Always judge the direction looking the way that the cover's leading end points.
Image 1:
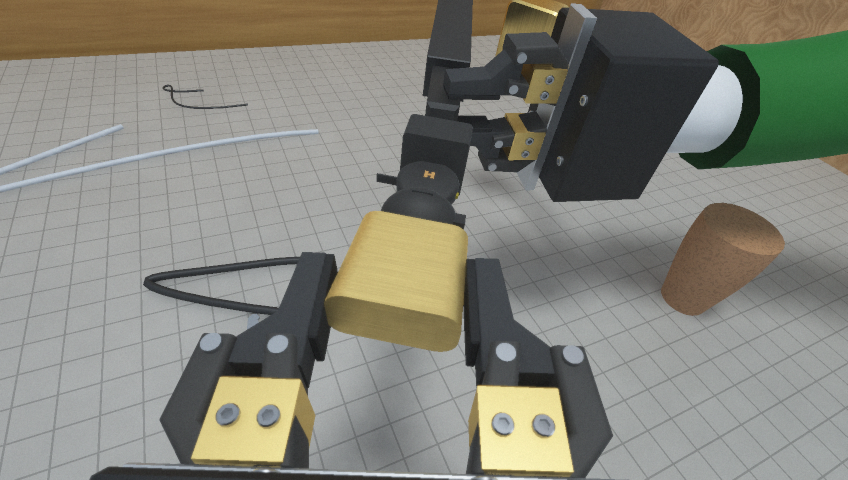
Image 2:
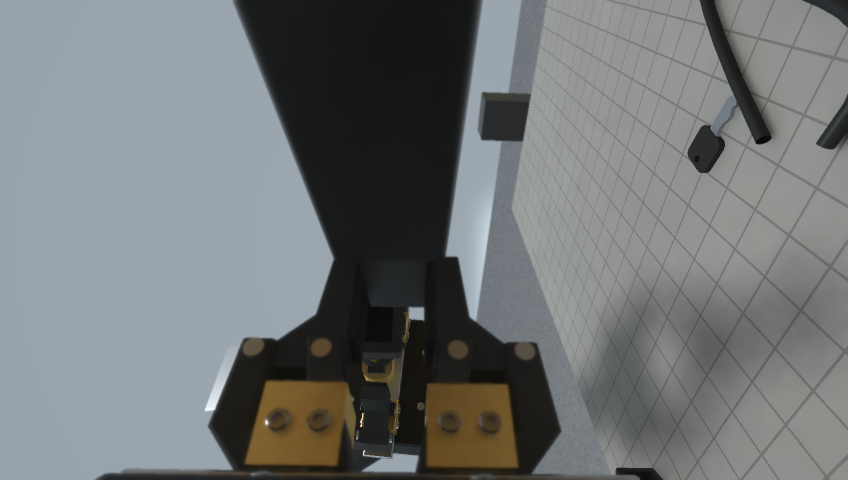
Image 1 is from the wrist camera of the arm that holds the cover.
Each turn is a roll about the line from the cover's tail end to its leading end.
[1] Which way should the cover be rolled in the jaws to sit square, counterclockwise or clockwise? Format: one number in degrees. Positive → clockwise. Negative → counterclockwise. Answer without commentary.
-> -5
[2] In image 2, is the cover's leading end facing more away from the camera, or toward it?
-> toward
